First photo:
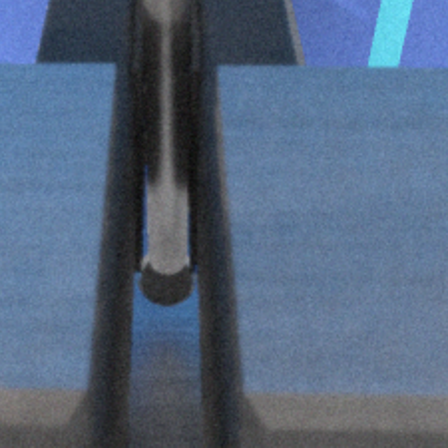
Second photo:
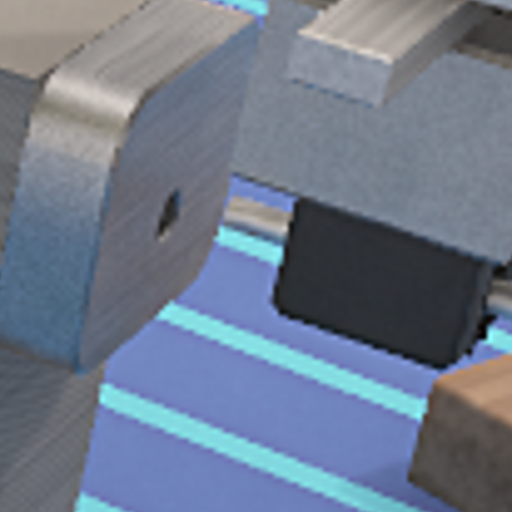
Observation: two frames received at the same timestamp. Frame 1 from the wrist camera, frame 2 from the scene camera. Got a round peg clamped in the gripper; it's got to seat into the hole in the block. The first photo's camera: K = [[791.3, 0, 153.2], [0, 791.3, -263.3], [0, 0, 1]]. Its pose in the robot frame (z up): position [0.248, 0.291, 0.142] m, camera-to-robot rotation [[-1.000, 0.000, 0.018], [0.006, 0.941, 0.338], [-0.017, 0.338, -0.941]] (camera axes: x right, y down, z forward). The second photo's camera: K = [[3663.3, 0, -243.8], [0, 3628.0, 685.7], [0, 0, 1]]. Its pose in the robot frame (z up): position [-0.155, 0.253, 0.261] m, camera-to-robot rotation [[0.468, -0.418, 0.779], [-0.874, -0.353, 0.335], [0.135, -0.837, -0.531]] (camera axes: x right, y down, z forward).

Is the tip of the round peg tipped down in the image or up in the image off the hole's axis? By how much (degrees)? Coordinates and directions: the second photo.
1° down
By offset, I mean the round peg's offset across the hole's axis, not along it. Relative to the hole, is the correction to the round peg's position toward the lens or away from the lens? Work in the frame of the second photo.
Away from the lens
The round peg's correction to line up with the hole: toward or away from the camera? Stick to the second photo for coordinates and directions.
Away
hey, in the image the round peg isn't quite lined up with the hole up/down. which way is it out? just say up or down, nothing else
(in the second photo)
up
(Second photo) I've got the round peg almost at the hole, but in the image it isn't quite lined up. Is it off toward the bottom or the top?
top
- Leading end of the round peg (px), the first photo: (167, 255)
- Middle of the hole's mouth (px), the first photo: (166, 276)
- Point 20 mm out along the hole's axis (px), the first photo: (166, 144)
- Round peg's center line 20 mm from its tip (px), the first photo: (166, 114)
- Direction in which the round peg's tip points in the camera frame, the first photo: [0.01, 0.94, 0.35]
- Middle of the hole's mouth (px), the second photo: (169, 215)
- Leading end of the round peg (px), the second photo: (230, 211)
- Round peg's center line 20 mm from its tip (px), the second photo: (382, 260)
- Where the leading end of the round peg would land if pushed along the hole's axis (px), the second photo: (173, 192)
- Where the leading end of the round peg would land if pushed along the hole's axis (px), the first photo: (167, 303)
